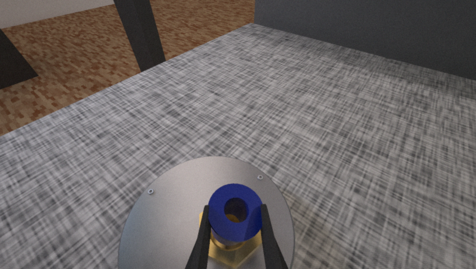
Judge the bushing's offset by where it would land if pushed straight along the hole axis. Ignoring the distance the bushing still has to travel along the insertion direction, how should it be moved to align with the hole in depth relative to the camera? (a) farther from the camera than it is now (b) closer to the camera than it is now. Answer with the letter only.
a
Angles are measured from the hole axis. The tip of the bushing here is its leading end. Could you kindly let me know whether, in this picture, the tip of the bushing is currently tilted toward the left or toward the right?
The tip is tilted toward the left.
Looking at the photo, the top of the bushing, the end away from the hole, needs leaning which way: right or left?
left
